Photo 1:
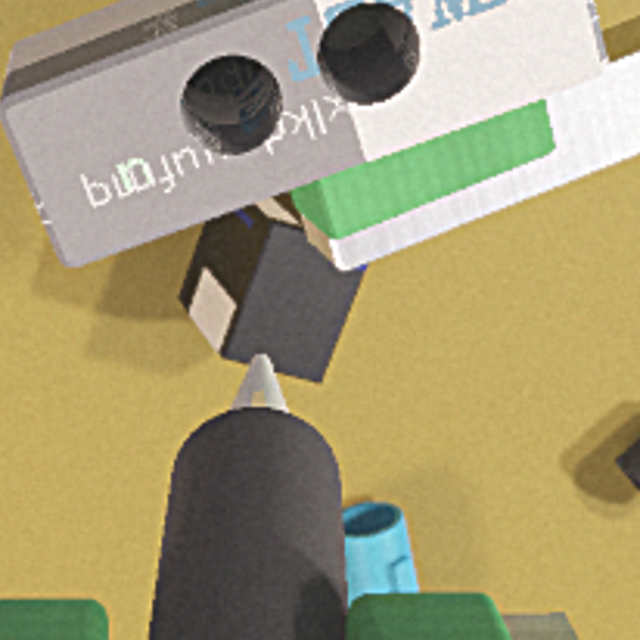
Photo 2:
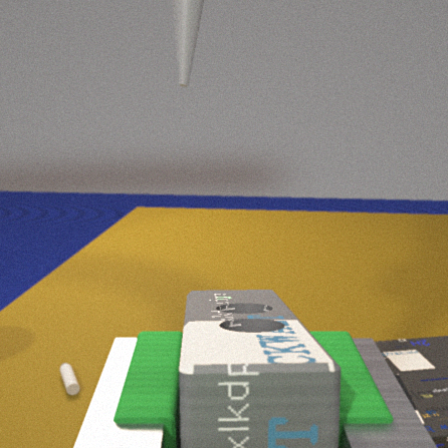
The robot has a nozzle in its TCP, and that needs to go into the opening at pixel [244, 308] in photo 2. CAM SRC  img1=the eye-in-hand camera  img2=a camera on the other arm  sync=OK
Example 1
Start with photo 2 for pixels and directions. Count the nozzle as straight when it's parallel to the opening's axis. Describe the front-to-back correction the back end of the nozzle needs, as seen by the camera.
Leaning toward the camera
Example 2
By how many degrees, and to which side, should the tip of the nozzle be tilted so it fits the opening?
4.0° to the right
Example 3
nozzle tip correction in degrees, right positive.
4.0
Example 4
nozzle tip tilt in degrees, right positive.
-4.0
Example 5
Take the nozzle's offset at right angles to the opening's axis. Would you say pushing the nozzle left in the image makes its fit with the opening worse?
Yes
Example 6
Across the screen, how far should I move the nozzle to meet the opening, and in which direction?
12.0 mm to the right
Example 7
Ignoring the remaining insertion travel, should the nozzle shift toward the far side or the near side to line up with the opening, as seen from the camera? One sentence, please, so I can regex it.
It should shift toward the near side.
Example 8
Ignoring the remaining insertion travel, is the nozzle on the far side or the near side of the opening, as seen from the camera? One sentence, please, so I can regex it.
It is on the far side.
